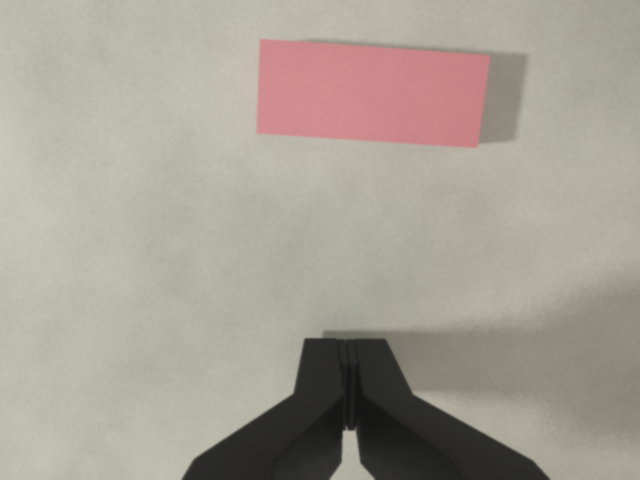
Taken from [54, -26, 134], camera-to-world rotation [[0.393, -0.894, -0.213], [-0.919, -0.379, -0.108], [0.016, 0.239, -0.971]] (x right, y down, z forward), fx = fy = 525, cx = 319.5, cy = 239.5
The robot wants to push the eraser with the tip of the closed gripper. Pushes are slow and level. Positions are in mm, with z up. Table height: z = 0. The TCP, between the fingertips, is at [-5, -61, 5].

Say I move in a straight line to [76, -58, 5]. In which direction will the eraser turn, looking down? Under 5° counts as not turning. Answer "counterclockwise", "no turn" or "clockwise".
counterclockwise

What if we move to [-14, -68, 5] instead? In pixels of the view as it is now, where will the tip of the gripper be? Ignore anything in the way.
[354, 406]

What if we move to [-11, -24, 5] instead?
[207, 338]

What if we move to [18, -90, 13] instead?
[490, 348]
